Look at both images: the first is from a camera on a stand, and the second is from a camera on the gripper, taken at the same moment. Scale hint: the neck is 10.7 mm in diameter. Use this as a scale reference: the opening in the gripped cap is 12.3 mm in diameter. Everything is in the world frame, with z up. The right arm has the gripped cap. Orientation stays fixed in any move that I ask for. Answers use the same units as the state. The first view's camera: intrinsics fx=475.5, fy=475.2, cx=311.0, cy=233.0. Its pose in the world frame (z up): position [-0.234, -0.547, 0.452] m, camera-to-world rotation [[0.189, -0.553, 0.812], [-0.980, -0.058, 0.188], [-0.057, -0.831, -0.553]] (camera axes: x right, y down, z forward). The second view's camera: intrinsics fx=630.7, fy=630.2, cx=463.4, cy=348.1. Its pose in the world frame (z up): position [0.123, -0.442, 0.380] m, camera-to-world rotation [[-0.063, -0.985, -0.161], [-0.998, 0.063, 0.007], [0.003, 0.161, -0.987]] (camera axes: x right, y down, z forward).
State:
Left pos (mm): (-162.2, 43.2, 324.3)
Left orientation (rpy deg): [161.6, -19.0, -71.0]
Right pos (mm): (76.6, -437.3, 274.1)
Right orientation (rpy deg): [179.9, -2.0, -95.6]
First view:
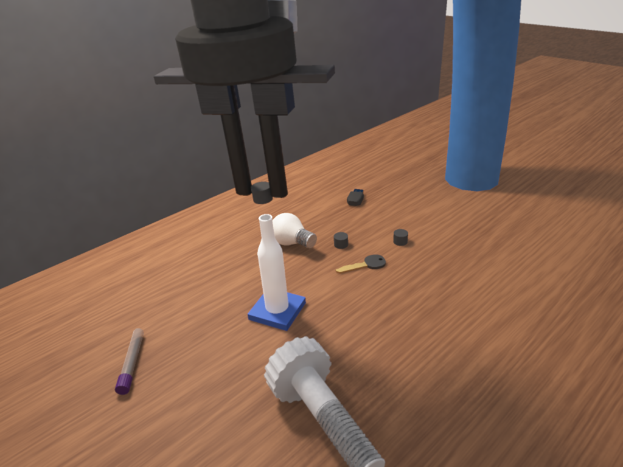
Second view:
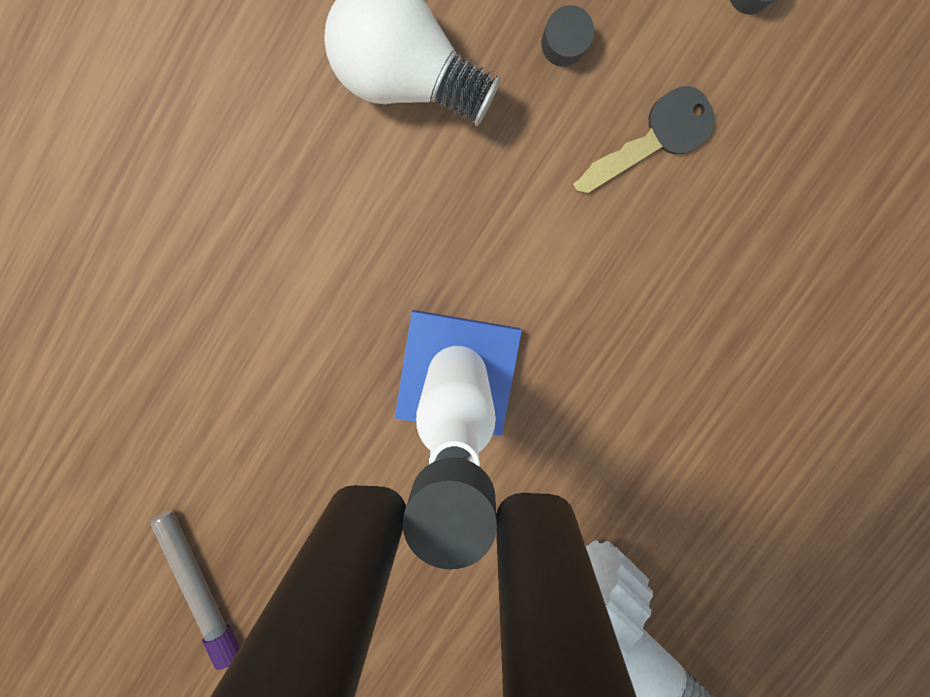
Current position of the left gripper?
(-162.2, 43.2, 324.3)
